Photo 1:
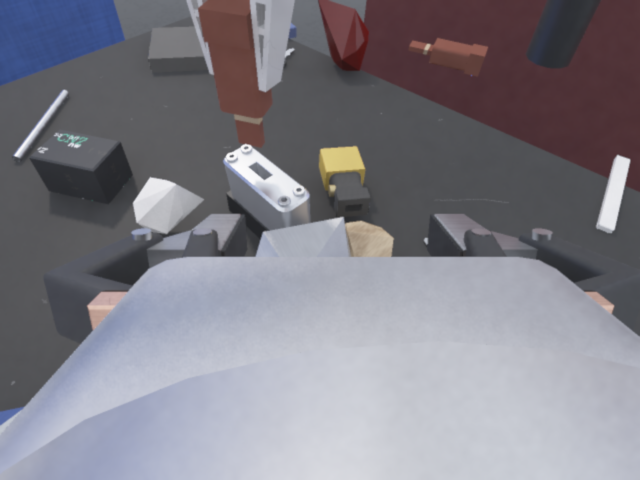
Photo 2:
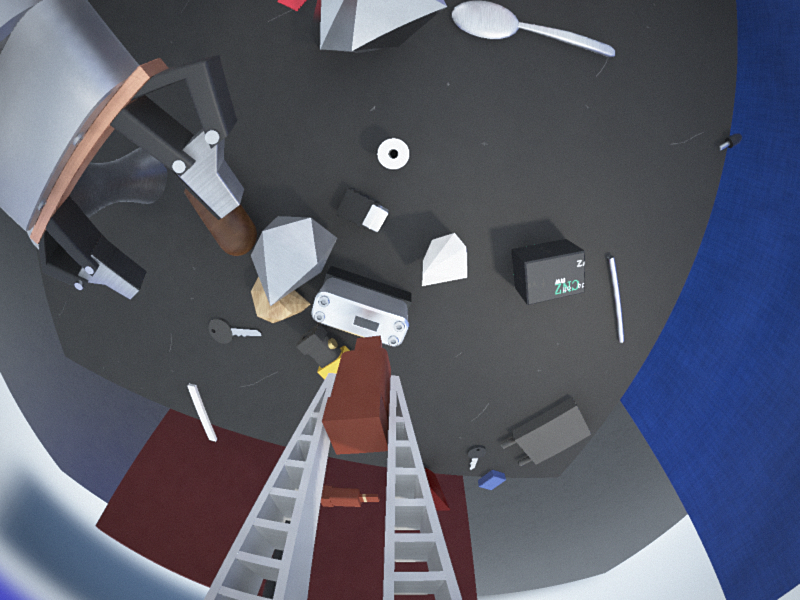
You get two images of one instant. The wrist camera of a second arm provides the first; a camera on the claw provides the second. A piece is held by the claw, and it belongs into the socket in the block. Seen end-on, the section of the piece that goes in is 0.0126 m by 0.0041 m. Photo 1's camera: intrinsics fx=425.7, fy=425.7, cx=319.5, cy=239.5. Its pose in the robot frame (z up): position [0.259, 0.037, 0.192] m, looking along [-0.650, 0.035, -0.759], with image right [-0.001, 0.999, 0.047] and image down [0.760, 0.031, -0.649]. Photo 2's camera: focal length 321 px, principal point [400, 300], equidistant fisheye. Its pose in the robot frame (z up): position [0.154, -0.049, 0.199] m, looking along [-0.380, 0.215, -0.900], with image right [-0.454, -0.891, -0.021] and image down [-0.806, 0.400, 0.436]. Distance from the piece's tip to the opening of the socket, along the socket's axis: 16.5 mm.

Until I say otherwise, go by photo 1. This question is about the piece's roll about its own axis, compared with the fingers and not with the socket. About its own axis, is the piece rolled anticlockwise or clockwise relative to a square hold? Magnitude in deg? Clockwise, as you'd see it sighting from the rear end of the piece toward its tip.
anticlockwise, 11°

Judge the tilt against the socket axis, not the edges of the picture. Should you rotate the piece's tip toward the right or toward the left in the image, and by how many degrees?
Toward the right, 2°

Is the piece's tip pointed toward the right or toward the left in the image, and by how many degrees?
Toward the left, 2°

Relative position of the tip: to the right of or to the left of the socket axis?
left

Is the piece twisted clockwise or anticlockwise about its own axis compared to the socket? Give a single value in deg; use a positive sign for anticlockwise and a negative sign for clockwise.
29

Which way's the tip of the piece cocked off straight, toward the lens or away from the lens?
Toward

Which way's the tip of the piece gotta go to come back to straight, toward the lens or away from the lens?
Away

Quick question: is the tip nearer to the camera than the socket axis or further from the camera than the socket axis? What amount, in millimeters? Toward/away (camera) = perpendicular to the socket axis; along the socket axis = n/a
further, 2.9 mm
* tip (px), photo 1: [251, 143]
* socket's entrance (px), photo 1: [260, 170]
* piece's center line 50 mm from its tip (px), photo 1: [238, 44]
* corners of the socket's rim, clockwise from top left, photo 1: [247, 166], [256, 161], [273, 174], [264, 180]
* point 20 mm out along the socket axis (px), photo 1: [255, 140]
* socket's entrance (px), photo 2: [366, 324]
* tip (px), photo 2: [369, 339]
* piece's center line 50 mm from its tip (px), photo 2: [360, 405]
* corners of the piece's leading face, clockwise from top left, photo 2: [357, 338], [380, 335], [381, 341], [359, 344]
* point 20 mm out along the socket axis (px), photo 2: [362, 341]
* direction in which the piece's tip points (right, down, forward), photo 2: [-0.01, -0.41, 0.91]
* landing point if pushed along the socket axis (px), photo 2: [371, 325]
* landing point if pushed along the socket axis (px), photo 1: [256, 167]

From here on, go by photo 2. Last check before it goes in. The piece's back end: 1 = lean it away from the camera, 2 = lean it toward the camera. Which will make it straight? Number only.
2

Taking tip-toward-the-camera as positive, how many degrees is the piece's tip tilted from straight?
3 degrees
